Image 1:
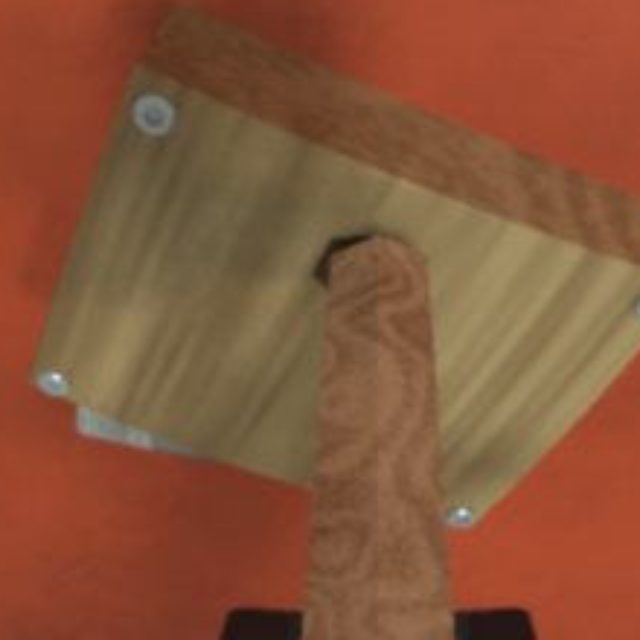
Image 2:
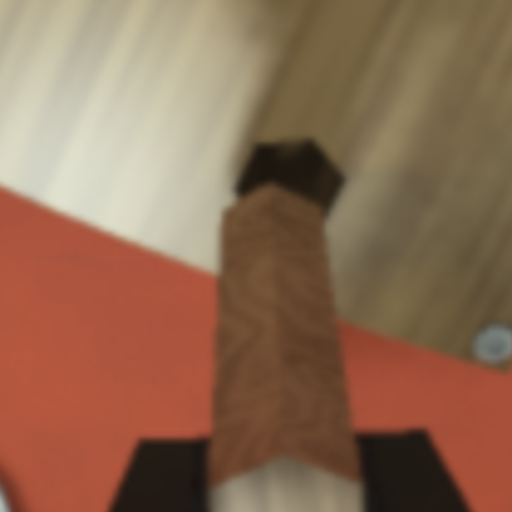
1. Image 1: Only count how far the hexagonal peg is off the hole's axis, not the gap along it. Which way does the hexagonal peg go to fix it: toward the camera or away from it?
Away from the camera, 4.6 mm.
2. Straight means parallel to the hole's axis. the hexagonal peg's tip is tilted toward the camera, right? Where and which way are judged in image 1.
yes
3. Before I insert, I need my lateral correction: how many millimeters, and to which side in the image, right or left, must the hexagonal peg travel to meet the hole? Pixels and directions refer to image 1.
2.5 mm, left
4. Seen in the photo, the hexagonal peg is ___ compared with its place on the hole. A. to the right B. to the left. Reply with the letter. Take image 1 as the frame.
A
